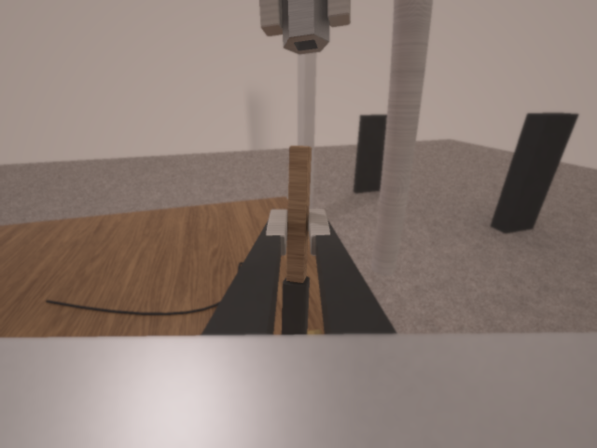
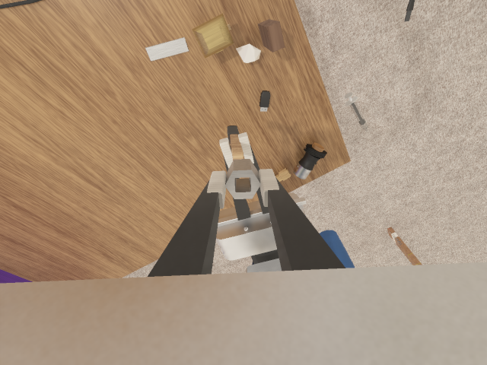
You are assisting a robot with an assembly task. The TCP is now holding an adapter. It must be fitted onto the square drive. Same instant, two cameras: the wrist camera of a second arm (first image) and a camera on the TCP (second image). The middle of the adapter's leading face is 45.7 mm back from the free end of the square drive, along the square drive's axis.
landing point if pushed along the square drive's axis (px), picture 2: (237, 152)

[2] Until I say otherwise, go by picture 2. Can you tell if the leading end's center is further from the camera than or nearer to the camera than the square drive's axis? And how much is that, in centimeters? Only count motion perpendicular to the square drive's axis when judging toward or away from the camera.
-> 0.47 cm nearer

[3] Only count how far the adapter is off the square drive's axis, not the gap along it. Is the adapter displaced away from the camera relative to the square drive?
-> No
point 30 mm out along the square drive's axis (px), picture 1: (303, 79)

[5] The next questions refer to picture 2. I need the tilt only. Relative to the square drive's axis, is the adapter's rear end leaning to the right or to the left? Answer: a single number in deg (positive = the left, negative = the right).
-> 4

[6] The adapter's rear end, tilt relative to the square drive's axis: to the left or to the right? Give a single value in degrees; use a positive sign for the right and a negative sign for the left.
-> -4
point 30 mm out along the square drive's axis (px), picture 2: (241, 170)
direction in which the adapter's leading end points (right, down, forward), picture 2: [-0.02, -0.39, 0.92]
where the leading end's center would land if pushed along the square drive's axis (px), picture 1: (302, 146)
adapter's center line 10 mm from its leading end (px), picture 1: (305, 21)
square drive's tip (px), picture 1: (300, 146)
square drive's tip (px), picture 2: (238, 157)
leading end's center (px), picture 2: (242, 172)
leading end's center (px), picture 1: (306, 45)

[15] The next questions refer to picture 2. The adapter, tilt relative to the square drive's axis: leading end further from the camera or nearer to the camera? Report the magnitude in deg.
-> 3° further

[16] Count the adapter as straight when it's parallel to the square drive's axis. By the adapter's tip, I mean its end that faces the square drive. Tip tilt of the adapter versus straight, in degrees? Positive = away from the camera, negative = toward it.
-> +3°

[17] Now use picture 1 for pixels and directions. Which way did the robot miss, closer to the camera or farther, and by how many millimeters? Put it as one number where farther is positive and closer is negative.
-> +4.6 mm

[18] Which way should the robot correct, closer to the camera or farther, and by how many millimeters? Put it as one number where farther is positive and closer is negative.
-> -4.6 mm
